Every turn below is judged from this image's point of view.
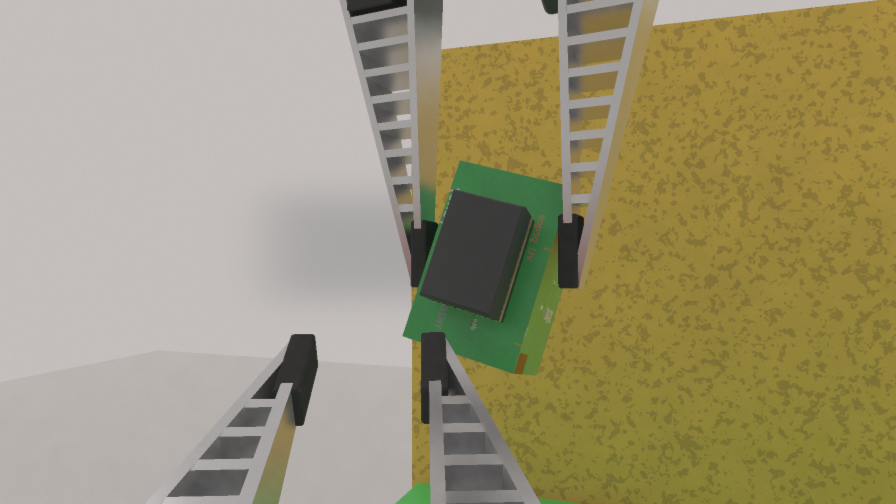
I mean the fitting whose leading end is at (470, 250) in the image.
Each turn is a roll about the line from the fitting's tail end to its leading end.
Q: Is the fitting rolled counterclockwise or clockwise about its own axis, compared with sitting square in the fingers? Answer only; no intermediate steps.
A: Clockwise
